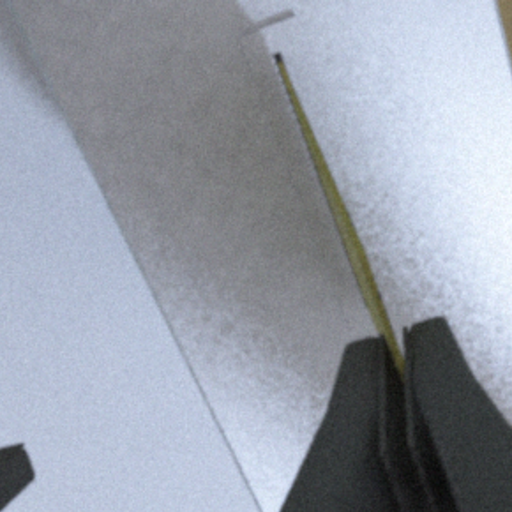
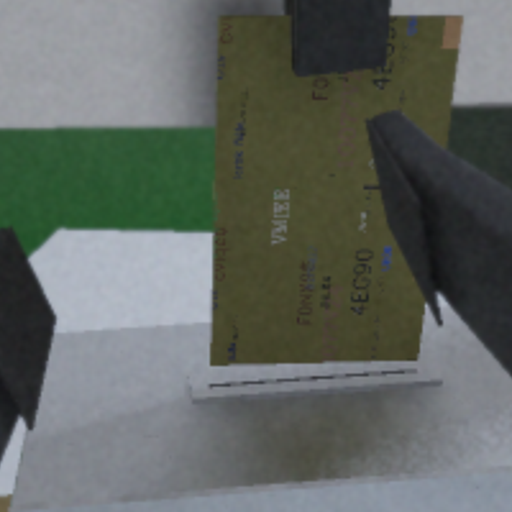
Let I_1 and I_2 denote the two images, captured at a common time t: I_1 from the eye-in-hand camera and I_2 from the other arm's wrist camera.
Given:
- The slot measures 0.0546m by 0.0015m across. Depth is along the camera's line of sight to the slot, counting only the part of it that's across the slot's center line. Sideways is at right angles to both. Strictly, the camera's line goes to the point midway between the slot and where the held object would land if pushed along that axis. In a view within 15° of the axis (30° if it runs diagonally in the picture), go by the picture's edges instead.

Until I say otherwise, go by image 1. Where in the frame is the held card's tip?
(329, 197)
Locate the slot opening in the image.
(326, 189)
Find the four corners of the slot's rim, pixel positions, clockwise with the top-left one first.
(274, 58), (281, 55), (372, 303), (365, 305)
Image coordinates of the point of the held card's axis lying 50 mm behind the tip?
(376, 313)
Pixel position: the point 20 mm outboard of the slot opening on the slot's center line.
(342, 221)
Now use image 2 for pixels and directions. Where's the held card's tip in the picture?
(314, 362)
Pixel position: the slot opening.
(313, 378)
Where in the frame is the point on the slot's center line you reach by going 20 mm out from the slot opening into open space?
(314, 308)
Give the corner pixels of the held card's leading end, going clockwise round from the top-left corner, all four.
(215, 364), (411, 359), (412, 360), (215, 366)
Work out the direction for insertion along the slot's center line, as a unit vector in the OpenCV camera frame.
[0.05, 0.94, 0.34]
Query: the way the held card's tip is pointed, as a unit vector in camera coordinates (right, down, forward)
[0.00, 0.93, 0.36]
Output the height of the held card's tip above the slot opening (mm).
4.6 mm
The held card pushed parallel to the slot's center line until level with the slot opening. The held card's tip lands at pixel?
(314, 378)
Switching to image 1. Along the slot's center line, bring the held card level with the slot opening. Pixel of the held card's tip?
(326, 190)
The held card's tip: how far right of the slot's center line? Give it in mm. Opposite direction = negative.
-0.2
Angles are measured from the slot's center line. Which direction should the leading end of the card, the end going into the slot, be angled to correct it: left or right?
left
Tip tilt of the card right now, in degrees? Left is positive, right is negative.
-2°
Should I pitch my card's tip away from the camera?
Yes.
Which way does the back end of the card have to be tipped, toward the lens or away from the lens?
Toward the lens
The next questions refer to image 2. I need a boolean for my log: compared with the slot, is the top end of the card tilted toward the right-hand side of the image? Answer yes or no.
yes
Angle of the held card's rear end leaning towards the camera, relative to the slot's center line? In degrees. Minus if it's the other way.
+1
